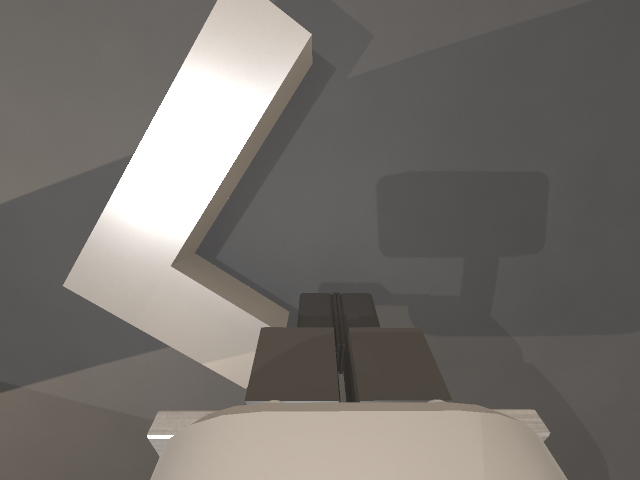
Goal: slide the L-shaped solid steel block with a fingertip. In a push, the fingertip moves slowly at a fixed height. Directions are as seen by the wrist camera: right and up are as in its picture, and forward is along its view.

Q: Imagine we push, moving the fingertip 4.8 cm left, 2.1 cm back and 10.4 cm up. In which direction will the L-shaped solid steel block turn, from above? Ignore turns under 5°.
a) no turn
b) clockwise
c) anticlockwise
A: c
